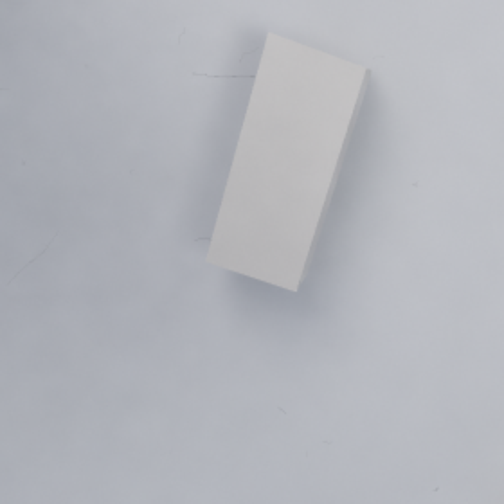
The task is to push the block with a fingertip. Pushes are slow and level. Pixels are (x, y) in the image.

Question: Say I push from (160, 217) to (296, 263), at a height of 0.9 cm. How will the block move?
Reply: It slides, and turns counterclockwise by about 40° (seen from above).
